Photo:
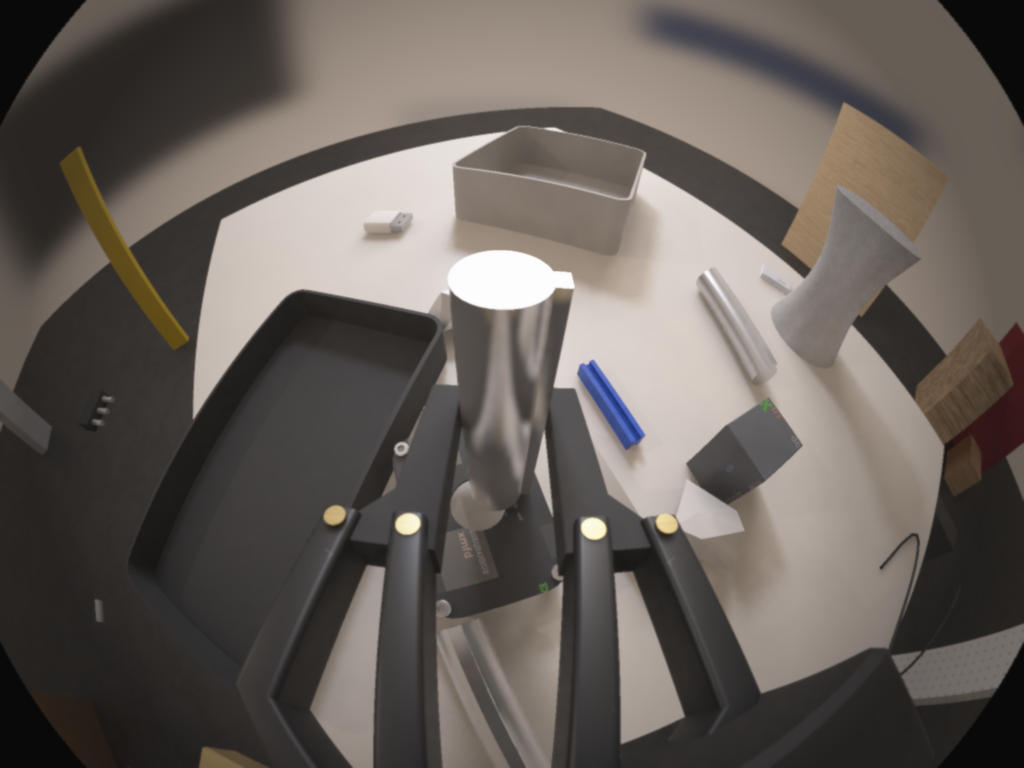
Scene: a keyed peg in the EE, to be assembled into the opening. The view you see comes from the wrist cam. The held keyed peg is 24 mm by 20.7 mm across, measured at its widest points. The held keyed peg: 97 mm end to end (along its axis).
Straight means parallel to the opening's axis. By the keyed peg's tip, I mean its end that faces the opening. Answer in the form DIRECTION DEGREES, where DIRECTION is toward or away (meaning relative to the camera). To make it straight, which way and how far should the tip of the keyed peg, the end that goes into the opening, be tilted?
away 5

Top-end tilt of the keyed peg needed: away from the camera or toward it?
The top end needs tilting 5° toward the camera.

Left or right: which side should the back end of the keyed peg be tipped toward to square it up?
Left

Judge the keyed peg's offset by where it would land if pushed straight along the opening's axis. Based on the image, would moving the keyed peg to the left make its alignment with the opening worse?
No

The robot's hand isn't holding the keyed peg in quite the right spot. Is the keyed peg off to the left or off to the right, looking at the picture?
It's off to the right.

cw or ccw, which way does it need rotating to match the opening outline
ccw

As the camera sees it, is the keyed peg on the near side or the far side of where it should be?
the far side

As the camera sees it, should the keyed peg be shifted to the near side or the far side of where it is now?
the near side

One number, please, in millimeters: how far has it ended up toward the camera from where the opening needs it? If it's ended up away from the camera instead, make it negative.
-5 mm
